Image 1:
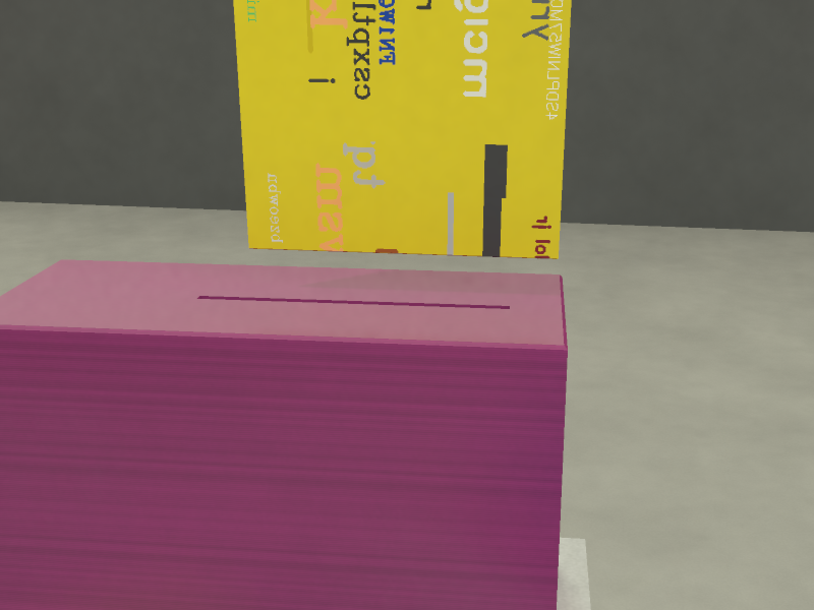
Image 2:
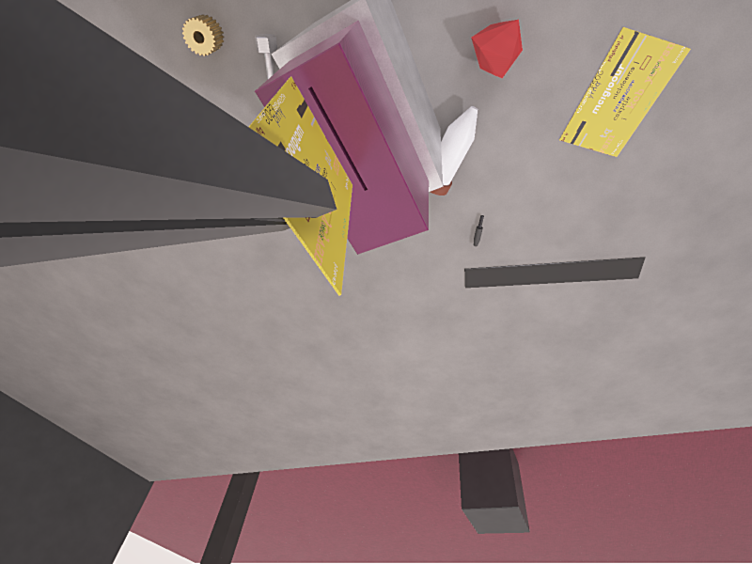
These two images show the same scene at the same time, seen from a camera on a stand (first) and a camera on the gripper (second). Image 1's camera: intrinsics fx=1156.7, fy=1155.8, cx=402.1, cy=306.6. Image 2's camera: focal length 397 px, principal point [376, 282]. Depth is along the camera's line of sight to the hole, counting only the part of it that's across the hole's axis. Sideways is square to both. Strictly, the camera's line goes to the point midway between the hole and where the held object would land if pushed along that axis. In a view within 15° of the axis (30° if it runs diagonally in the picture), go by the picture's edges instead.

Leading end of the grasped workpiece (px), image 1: [401, 253]
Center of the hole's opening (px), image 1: [351, 302]
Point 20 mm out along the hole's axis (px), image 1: [350, 189]
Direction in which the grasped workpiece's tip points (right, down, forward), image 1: [0.01, 0.92, 0.39]
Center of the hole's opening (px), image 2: [340, 142]
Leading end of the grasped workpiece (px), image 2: [323, 135]
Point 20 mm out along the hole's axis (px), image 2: [332, 160]
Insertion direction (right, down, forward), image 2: [0.10, -0.65, 0.75]
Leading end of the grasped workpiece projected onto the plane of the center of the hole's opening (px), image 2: [327, 128]
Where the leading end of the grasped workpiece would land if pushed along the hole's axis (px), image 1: [401, 300]
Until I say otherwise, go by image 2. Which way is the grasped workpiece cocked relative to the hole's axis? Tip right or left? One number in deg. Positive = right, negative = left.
-3.7
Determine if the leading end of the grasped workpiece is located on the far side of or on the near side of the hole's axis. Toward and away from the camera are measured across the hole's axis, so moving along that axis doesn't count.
Near side
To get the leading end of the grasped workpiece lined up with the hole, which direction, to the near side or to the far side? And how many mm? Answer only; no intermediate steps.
3.0 mm to the far side
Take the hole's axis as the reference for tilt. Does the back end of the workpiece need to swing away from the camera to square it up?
Yes
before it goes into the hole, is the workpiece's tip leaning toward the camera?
no
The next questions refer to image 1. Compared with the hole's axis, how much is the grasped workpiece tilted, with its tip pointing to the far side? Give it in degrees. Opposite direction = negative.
7.0
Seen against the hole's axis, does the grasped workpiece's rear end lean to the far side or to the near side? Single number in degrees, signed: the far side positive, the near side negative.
-7.0
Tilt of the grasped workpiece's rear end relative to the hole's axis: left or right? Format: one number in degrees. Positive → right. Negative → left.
-0.6
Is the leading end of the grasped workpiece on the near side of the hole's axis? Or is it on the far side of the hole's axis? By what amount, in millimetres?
1.1 mm to the far side
